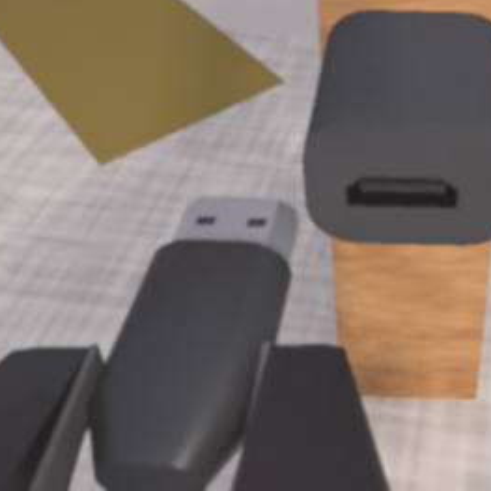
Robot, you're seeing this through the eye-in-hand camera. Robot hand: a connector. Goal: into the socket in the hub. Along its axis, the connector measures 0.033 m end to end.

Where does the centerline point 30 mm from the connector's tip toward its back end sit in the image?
(161, 445)
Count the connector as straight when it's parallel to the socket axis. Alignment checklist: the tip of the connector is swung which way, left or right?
right
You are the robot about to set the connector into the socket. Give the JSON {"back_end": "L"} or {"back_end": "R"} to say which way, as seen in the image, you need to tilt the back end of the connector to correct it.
{"back_end": "R"}
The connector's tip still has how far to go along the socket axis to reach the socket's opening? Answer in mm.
4.5 mm
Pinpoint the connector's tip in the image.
(242, 209)
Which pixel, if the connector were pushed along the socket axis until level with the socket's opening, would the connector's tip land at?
(250, 183)
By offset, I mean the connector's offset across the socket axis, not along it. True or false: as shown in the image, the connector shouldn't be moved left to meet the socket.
True
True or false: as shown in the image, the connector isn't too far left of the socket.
False
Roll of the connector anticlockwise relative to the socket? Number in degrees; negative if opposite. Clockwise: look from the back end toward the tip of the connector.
2
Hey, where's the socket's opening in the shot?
(402, 192)
